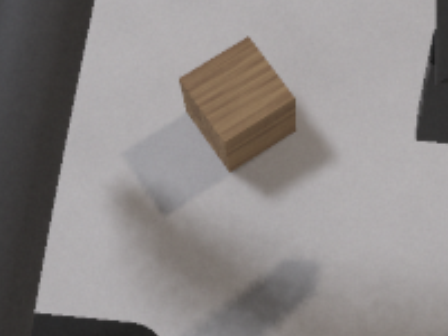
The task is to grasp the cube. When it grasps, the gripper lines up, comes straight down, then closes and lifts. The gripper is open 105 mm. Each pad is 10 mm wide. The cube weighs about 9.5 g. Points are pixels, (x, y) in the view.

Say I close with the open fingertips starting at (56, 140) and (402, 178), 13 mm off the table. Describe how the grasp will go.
It slips out as the fingers close.
